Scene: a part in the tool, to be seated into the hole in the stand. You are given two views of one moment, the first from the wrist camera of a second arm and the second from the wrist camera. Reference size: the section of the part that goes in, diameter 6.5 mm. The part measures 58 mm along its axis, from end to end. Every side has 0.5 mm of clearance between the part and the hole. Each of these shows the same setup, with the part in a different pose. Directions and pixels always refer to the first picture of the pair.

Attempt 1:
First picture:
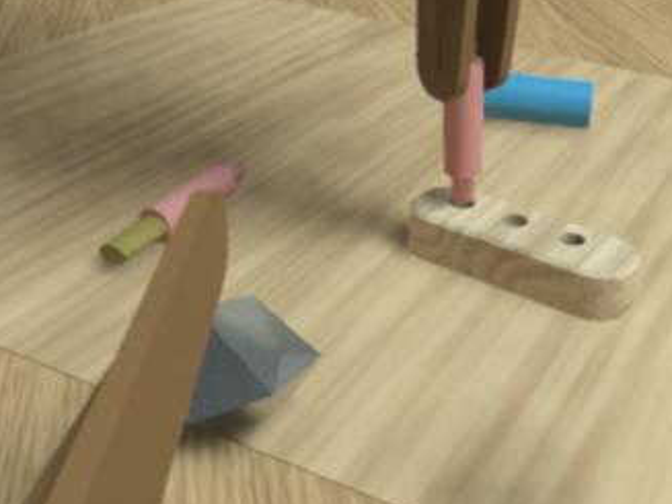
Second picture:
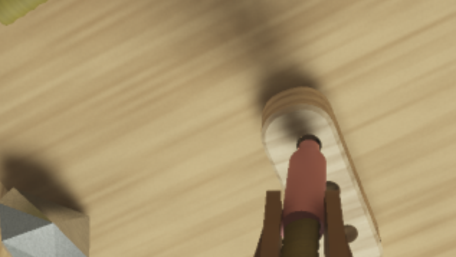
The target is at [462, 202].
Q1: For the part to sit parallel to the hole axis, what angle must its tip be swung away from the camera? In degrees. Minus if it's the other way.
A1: -3
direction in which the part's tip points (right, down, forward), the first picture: [0.00, 0.89, 0.45]
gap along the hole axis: 1.6 mm

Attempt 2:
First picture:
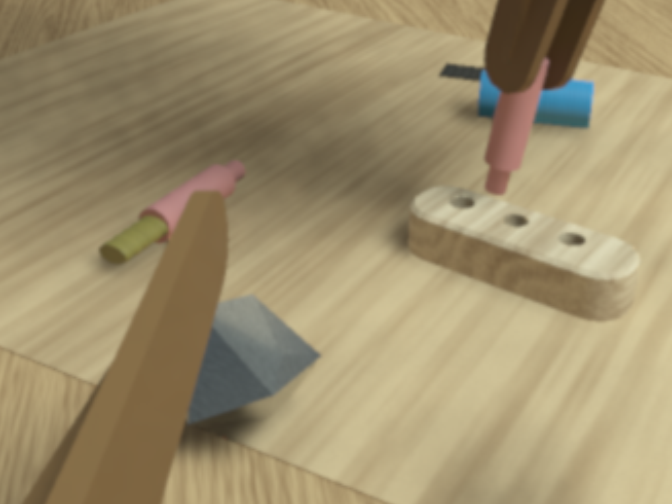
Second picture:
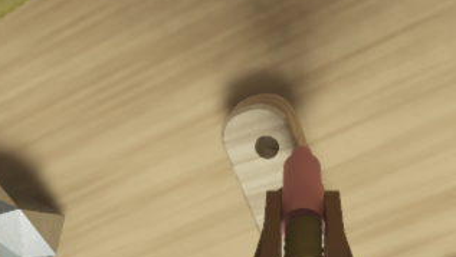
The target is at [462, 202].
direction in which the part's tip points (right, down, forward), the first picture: [-0.21, 0.89, 0.40]
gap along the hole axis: 1.7 mm

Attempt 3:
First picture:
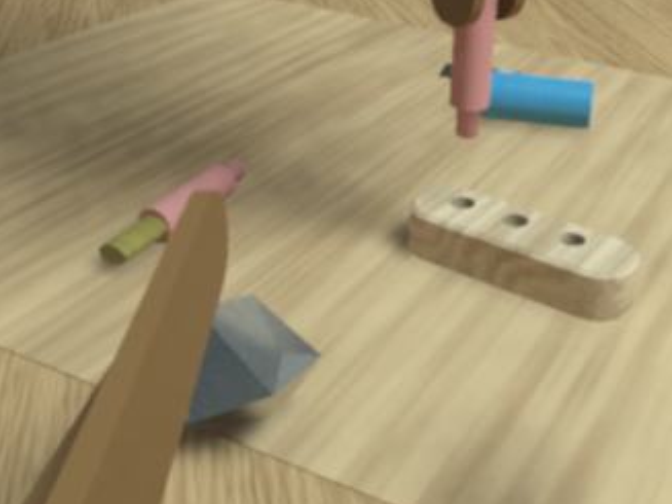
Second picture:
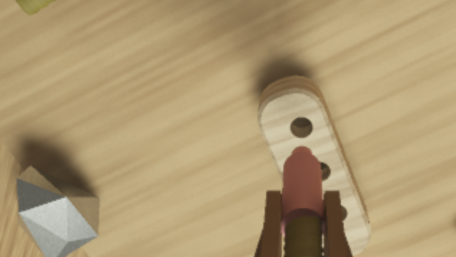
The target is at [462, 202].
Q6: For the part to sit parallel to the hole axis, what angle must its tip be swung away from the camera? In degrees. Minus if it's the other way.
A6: 0
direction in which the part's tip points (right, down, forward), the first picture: [-0.06, 0.91, 0.41]
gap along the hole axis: 21.1 mm

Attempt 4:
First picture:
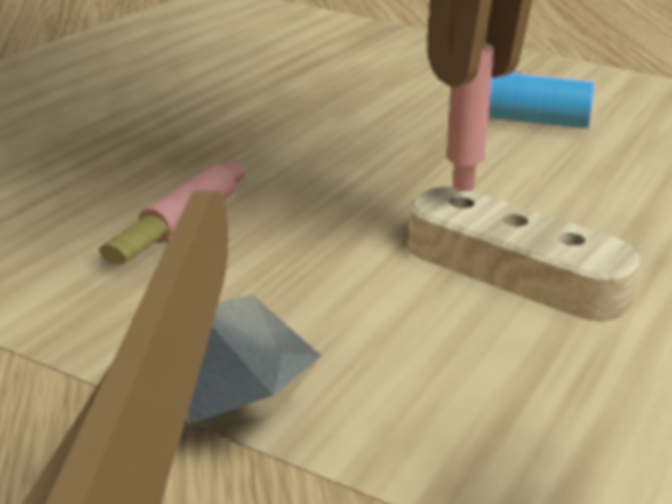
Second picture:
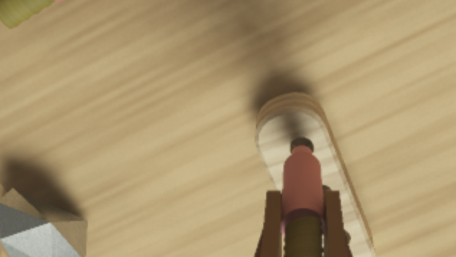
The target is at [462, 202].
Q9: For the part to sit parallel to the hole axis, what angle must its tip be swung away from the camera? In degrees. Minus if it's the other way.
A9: 0
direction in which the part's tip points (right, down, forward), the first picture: [-0.06, 0.91, 0.41]
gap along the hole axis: 5.0 mm

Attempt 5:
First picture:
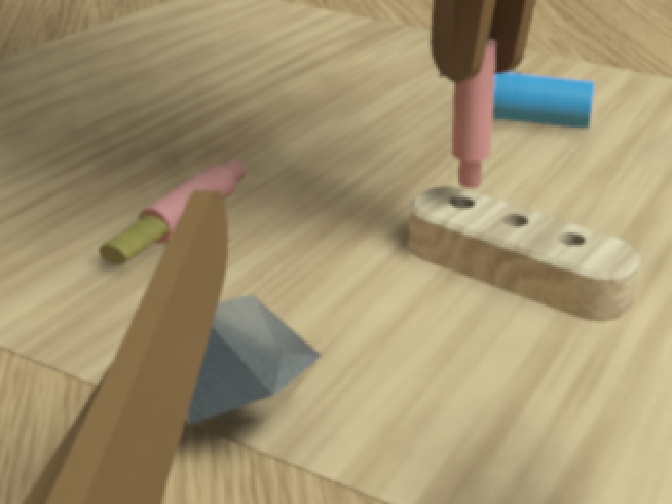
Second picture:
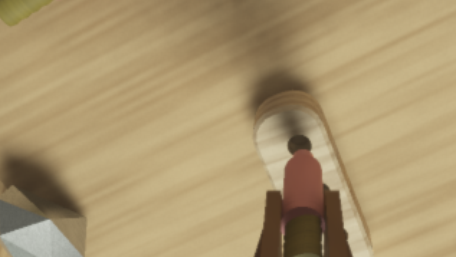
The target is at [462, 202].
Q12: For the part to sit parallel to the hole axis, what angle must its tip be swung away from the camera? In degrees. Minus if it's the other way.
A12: 1
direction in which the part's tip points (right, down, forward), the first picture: [-0.03, 0.92, 0.39]
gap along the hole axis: 6.2 mm

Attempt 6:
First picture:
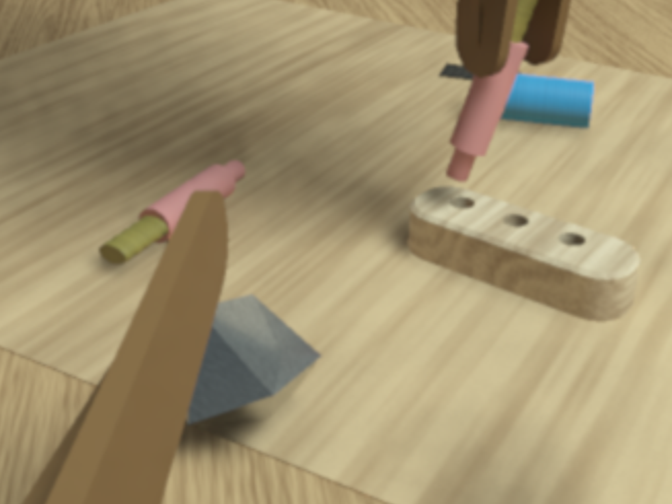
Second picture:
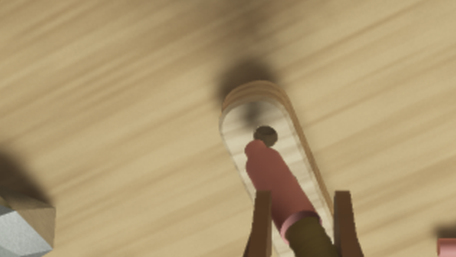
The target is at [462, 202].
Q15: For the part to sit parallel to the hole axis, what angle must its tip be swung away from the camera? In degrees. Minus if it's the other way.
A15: 10
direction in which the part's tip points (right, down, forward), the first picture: [-0.35, 0.91, 0.24]
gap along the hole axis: 8.5 mm
